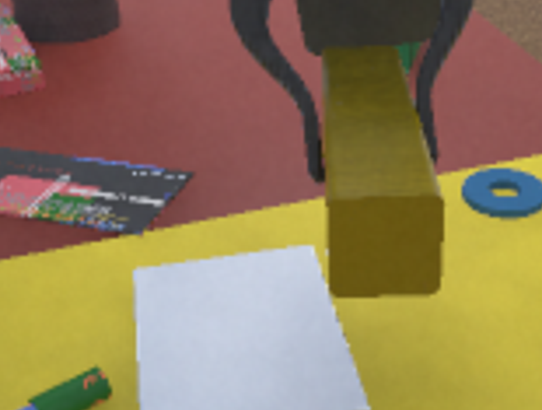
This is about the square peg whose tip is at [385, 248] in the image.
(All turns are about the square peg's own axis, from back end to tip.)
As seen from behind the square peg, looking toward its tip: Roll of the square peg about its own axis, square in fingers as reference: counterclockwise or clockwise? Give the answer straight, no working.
Counterclockwise
